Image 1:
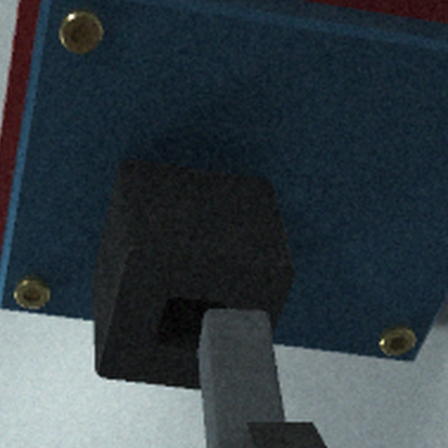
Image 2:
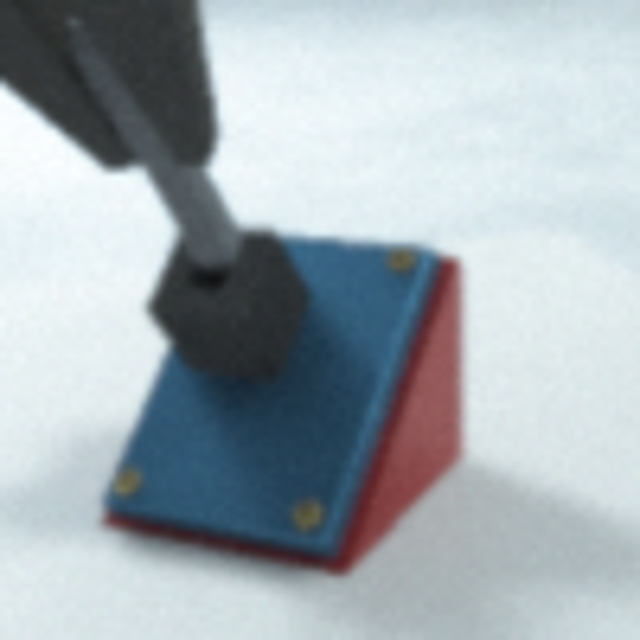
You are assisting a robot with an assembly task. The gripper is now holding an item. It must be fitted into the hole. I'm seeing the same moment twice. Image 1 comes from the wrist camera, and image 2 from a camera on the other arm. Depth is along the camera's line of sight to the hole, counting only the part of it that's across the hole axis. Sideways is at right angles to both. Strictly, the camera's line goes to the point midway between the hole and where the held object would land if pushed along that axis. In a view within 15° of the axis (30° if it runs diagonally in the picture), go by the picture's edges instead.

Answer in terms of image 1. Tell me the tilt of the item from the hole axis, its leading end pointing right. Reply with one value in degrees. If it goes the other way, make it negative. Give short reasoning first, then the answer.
Leading end at (232, 333)
10 mm back along its center line: (238, 384)
If it were straight, that would be at (241, 385)
The difference has a component of 2.6 px left
At about 8.43 px/mm, that's 2.6 / 8.43 = 0.3 mm
Its tail end leans asin(0.3 / 10) = 2° that way, so its leading end points right
Answer: 2
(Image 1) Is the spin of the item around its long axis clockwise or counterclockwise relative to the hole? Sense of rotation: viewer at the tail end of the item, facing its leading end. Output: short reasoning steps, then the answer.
Across its leading end, its midline runs from (200, 332) to (264, 334)
Matched to the hole, that would run from (201, 328) to (263, 338)
So it's rolled about 8° counterclockwise
Answer: counterclockwise
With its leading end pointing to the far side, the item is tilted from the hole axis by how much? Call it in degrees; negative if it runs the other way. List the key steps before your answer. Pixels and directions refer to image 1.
Leading end at (232, 333)
10 mm back along its center line: (238, 384)
If it were straight, that would be at (241, 385)
The difference has a component of 1.0 px to the near side
At about 6.13 px/mm, that's 1.0 / 6.13 = 0.2 mm
Its tail end leans asin(0.2 / 10) = 1° that way, so its leading end points to the far side
Answer: 1
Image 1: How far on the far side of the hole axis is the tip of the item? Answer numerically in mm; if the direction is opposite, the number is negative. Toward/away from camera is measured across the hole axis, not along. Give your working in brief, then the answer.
Image 1: leading end at (232, 333), hole at (191, 326)
Image 2: leading end at (220, 248), hole at (210, 270)
Let g be the gap along the axis, d the offset away from image 1's camera, and s the offset to the right in image 1
s ≈ 5.1 mm
In image 1 it looks 1.7 mm out along the axis: 0.62 g + 0.78 d - 0.02 s = 1.7
In image 2 it looks 4.0 mm across the axis (right is positive): -0.9 d - 0.43 s = 4.0
Solving: g = 11.6 mm, d = -6.9 mm
Answer: -6.9
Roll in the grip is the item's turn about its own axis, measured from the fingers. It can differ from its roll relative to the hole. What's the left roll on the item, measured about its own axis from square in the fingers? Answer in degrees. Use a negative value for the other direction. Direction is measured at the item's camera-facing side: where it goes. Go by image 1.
0
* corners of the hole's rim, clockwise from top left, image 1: (168, 297), (231, 305), (213, 354), (153, 346)
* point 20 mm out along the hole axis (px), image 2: (170, 209)
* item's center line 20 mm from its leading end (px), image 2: (181, 179)
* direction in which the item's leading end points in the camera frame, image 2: [0.33, 0.47, 0.82]
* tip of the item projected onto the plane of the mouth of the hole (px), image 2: (241, 283)
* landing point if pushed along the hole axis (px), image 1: (223, 280)
